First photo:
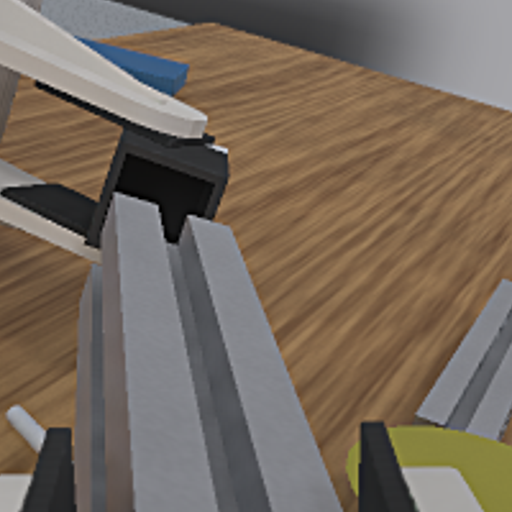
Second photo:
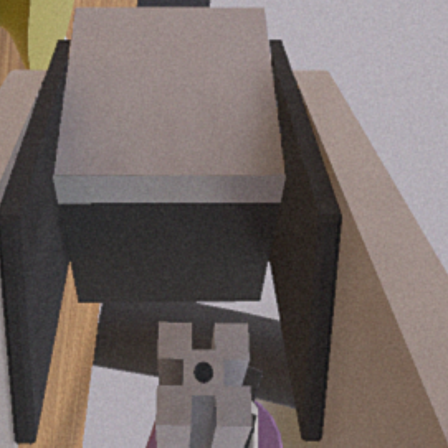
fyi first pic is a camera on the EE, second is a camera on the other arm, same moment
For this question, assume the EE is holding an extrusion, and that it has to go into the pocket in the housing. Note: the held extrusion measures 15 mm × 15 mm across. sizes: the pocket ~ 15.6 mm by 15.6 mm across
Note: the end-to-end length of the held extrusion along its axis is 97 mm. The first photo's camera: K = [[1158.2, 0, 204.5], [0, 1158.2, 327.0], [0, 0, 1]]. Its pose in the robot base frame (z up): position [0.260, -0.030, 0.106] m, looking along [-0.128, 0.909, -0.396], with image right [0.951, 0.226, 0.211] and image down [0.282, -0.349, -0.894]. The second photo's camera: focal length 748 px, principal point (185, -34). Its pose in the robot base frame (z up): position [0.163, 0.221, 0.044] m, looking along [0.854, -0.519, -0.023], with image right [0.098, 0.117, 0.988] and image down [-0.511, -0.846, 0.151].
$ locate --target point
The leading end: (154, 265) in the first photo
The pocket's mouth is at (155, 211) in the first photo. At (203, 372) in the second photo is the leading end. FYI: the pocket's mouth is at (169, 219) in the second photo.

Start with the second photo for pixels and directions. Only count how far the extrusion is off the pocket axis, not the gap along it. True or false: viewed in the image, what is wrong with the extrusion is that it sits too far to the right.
True

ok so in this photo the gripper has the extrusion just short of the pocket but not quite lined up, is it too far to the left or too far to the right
too far to the right

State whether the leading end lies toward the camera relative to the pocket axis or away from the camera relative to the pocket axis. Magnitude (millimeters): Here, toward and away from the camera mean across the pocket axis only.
away, 0.4 mm

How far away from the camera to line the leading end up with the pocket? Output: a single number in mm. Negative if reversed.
-0.4

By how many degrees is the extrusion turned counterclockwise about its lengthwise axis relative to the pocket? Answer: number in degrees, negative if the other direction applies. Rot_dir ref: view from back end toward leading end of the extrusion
1.3

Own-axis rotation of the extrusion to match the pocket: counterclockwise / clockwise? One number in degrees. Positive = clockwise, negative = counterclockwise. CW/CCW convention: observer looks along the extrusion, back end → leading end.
1.3

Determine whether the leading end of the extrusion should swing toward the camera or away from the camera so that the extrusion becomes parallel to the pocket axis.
away

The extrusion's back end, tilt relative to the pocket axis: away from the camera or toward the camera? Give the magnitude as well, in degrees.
away, 5.4°
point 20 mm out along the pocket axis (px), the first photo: (150, 242)
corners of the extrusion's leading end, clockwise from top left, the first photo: (114, 191), (230, 227), (192, 335), (79, 303)
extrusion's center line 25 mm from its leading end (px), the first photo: (165, 338)
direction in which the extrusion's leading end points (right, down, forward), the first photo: [-0.09, -0.36, 0.93]
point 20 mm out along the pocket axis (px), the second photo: (169, 293)
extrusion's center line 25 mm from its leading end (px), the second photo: (199, 405)
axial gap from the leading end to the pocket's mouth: 50.2 mm
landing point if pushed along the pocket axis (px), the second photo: (217, 219)
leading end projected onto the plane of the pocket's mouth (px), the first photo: (166, 180)
